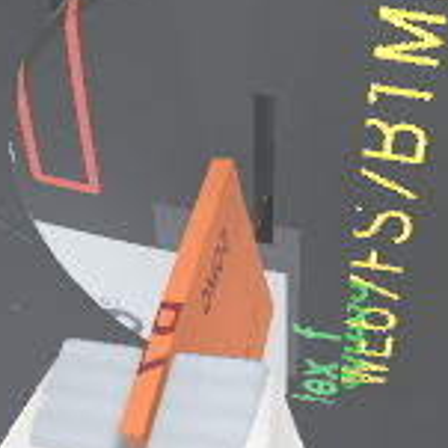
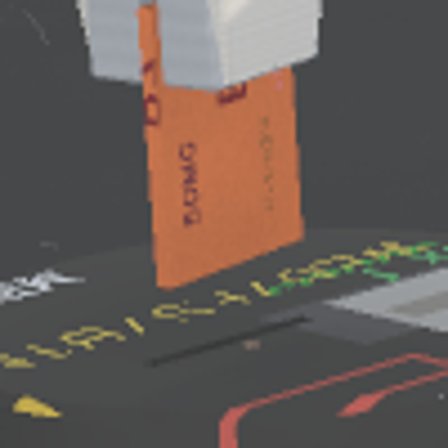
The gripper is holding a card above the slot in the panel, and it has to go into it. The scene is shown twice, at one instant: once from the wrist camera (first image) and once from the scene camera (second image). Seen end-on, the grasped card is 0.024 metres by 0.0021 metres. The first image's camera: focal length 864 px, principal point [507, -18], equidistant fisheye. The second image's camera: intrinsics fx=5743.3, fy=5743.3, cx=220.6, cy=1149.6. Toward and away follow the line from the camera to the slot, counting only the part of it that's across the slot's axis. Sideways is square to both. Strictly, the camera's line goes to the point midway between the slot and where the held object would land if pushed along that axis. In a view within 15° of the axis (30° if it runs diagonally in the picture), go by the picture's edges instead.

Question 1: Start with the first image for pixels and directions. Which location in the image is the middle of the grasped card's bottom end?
[245, 237]
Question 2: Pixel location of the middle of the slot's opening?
[263, 175]
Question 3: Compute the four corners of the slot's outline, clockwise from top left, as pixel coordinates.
[253, 93], [275, 97], [273, 245], [254, 241]
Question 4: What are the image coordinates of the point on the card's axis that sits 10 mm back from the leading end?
[225, 309]
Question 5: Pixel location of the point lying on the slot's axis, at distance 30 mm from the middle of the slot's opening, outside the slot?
[200, 393]
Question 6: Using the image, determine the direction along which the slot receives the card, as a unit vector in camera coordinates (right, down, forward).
[0.00, -0.51, 0.86]
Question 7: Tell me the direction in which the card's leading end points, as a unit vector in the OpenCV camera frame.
[0.00, -0.51, 0.86]
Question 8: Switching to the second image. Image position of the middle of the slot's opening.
[228, 341]
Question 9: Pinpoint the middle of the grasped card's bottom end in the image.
[230, 263]
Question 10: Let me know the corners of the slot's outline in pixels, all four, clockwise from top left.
[140, 363], [300, 316], [314, 319], [154, 366]
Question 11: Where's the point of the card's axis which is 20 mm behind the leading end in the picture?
[219, 91]
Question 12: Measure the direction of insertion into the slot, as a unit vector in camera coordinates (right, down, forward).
[0.07, 0.92, 0.40]
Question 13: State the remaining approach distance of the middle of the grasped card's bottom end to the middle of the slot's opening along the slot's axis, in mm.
8.9 mm
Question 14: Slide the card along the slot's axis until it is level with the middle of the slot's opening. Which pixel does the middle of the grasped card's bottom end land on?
[236, 339]
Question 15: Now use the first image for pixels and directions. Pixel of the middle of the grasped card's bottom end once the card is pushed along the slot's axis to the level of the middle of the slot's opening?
[262, 182]
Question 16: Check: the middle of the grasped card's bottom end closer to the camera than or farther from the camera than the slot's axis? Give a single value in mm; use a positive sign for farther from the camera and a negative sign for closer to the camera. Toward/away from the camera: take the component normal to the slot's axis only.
1.1
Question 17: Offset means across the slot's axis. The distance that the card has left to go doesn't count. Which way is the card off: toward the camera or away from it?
Away from the camera, 1.1 mm.
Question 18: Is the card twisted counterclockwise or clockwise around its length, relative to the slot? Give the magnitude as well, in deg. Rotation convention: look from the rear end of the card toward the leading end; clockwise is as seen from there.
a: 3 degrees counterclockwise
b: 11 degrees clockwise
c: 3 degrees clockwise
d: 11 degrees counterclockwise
d
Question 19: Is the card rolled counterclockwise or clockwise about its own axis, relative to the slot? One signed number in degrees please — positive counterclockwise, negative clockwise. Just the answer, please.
11
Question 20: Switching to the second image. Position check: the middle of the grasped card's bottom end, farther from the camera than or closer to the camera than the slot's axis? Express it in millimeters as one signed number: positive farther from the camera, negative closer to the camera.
0.7
